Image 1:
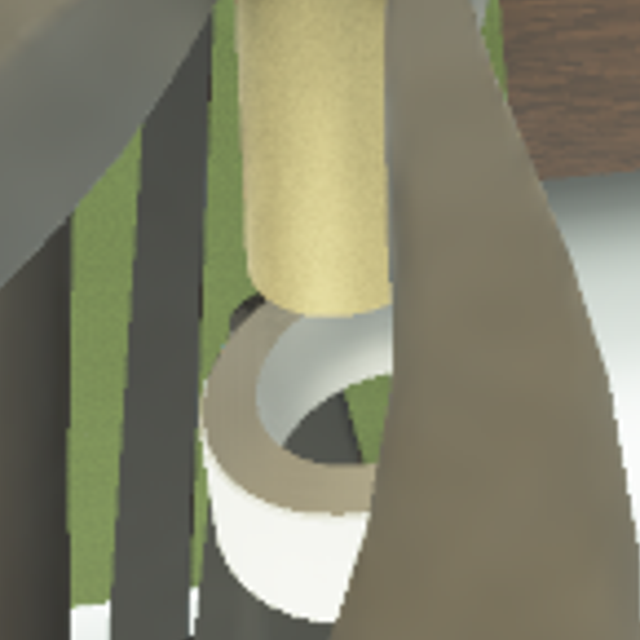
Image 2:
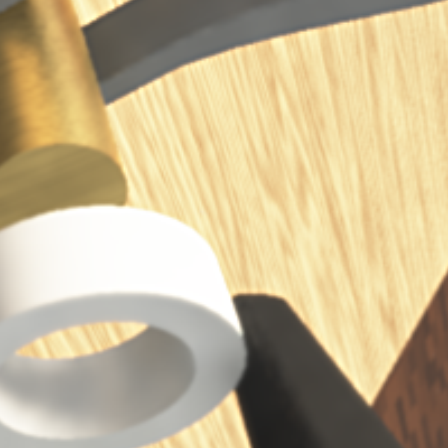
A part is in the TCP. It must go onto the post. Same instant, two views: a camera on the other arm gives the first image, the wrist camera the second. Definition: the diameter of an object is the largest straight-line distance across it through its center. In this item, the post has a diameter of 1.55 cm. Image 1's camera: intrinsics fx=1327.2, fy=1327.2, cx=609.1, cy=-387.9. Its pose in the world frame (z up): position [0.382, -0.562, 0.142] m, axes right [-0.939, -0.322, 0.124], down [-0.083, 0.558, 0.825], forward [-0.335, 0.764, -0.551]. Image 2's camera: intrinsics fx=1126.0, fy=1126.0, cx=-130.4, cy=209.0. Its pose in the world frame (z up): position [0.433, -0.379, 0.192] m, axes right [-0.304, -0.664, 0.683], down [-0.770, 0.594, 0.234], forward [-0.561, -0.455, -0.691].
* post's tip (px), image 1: [347, 246]
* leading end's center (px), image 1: [374, 366]
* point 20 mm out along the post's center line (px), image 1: [352, 456]
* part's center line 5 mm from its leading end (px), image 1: [380, 416]
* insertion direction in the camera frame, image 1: [0.02, -0.98, -0.21]
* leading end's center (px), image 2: [72, 301]
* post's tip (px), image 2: [53, 200]
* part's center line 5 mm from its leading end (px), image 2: [81, 343]
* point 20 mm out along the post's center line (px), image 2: [88, 349]
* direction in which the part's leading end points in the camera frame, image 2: [-0.06, -0.74, 0.67]
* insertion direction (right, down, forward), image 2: [-0.04, -0.69, 0.72]
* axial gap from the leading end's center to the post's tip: 12.3 mm
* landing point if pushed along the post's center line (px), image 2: [52, 214]
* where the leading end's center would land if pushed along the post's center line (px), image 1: [372, 236]

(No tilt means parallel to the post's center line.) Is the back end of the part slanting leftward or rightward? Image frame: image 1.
It slants rightward.

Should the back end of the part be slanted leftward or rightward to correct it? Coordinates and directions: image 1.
It should be slanted leftward.

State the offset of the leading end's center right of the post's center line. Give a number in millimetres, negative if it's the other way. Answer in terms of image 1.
2.0

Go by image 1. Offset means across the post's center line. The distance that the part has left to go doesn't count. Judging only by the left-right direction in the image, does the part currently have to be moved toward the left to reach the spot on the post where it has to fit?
Yes

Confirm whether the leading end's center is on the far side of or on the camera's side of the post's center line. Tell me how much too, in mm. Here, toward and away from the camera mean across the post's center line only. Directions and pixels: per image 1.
0.8 mm to the far side

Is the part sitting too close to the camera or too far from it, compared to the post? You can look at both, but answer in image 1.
Too far

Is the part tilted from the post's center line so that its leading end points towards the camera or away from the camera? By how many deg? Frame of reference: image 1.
0.5° towards

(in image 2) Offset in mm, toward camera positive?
-2.1 mm

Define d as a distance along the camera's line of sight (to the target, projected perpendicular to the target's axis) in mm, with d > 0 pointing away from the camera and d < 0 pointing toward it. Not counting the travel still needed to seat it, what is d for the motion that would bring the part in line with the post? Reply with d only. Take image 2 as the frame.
-2.1
